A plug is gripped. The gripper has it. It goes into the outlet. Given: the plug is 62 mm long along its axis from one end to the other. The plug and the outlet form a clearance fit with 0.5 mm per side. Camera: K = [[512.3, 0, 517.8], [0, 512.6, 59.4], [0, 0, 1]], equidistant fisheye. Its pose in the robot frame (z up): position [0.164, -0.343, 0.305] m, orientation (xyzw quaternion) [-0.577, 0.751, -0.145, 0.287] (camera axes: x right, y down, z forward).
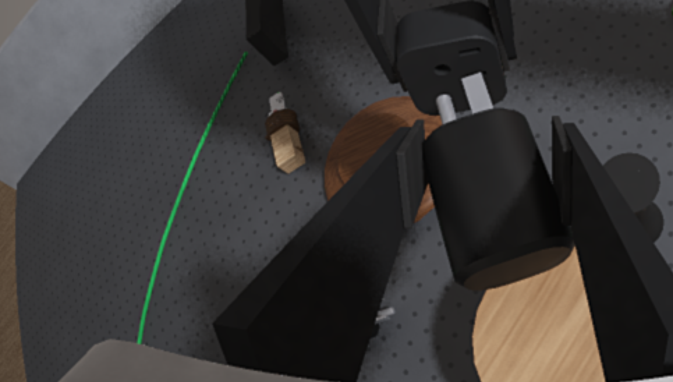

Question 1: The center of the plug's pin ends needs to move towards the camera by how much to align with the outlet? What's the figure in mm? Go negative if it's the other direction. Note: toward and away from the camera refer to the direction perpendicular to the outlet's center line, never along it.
-3.3
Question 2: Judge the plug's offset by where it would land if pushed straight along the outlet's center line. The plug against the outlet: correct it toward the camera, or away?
away
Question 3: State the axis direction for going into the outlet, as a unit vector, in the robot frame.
[1.00, 0.00, -0.07]
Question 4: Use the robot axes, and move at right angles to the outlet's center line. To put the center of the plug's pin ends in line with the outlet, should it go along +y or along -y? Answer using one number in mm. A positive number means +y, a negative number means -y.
0.6
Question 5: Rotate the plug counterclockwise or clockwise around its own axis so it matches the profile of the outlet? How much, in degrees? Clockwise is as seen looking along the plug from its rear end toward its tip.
0°
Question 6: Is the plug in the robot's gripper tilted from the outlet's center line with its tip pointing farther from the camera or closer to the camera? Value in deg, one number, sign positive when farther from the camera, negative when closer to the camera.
-1
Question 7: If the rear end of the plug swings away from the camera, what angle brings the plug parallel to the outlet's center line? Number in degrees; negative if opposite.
-1
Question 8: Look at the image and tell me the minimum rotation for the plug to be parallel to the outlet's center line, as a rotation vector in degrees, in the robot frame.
[-1, 4, -8]
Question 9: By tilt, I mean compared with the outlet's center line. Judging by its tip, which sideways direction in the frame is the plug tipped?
Left
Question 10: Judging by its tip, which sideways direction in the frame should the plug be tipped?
Right
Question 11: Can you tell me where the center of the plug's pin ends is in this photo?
(460, 92)
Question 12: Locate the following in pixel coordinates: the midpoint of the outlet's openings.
(458, 66)
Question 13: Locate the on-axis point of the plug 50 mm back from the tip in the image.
(505, 232)
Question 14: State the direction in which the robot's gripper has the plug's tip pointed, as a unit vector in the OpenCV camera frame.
[-0.31, -0.73, 0.62]
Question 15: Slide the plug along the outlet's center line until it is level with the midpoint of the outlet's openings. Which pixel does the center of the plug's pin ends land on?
(456, 60)
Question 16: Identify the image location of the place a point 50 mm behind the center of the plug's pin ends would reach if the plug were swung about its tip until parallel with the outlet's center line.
(476, 236)
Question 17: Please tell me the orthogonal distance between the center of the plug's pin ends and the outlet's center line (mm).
3.3 mm
